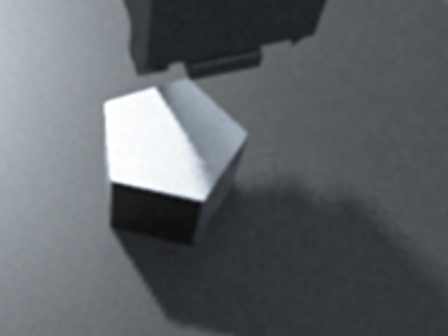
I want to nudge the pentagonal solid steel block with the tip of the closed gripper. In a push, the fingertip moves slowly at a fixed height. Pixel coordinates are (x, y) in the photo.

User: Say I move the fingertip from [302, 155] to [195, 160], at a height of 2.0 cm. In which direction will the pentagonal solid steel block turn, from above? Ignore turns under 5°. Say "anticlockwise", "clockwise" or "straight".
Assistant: straight
